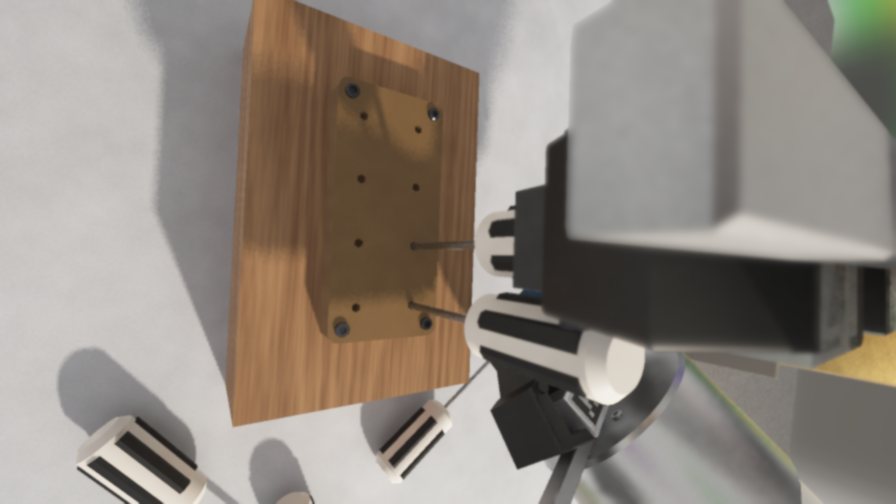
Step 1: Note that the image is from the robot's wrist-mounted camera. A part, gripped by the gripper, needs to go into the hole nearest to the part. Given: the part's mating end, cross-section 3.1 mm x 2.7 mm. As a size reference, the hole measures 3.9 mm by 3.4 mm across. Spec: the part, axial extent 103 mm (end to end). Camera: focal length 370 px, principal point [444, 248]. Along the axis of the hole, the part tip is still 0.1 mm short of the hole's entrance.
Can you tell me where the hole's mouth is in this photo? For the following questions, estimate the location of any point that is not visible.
[413, 246]
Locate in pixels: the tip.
[413, 246]
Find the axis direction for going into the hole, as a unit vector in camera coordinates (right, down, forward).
[-0.55, 0.01, 0.84]
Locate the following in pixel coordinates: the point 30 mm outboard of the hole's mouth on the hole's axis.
[451, 245]
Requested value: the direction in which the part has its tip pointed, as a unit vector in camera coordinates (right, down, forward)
[-0.55, 0.01, 0.84]
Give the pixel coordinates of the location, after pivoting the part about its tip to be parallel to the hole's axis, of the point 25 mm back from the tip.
[444, 245]
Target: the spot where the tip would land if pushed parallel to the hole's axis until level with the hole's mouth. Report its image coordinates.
[413, 246]
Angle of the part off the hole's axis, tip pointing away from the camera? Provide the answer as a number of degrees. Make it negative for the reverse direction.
0
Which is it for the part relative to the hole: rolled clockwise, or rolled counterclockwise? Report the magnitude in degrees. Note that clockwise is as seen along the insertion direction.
Unclear from this view: somewhere between 30° clockwise and 9° counterclockwise. A closer look or another angle would help.
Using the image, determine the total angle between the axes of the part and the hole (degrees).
0
